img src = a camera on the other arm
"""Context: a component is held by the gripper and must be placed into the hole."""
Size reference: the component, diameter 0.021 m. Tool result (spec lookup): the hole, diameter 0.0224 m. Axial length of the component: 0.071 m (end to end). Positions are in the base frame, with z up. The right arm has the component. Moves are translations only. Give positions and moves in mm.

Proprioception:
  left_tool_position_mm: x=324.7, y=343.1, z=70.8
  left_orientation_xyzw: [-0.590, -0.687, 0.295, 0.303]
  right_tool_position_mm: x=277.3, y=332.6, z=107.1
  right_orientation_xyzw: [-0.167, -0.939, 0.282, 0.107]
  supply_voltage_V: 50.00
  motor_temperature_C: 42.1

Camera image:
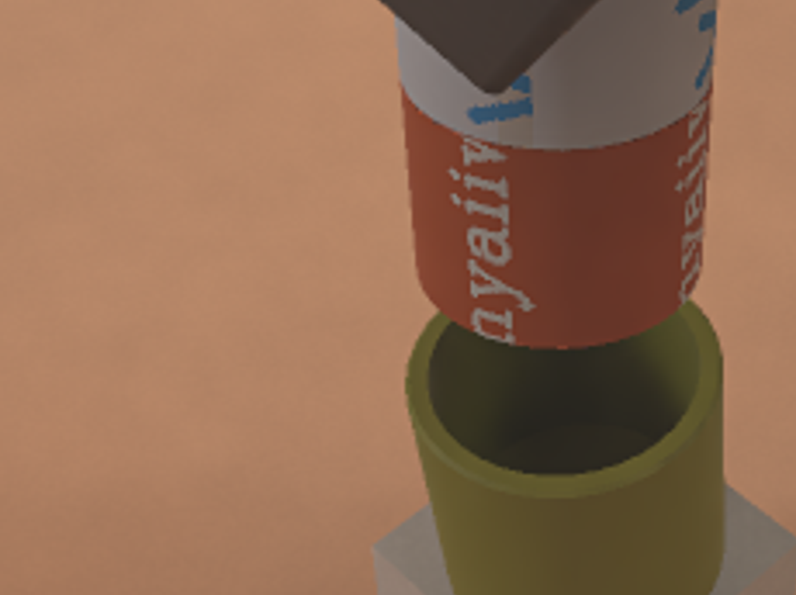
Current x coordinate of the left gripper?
324.7 mm
